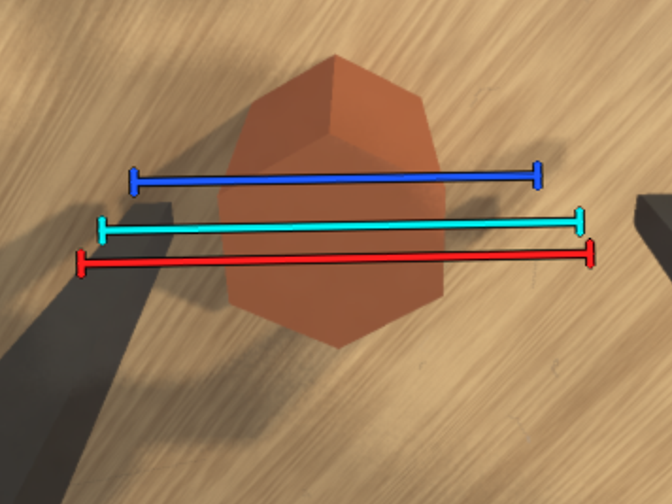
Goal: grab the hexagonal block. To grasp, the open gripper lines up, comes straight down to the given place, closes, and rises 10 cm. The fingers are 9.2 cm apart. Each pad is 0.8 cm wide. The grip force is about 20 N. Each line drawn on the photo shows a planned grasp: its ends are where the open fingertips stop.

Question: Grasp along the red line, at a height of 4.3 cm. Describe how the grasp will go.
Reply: The fingers miss it, and close on air.
